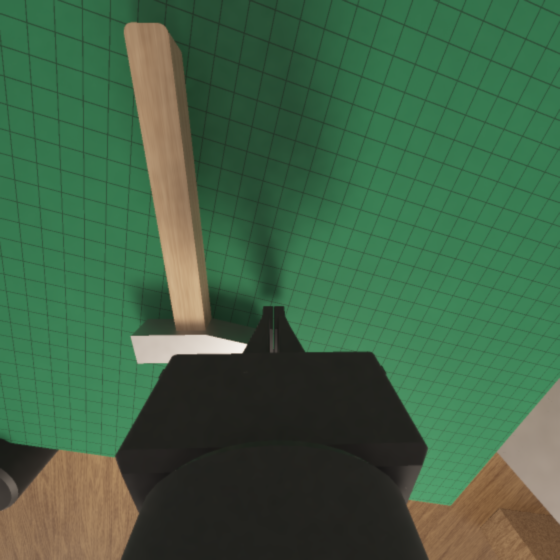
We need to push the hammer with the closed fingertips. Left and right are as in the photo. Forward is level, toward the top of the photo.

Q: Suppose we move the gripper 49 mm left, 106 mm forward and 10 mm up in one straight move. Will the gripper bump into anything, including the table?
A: No

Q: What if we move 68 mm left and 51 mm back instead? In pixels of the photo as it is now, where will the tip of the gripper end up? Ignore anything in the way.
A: (187, 376)

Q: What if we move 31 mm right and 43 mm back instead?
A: (313, 365)

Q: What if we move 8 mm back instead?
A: (273, 327)
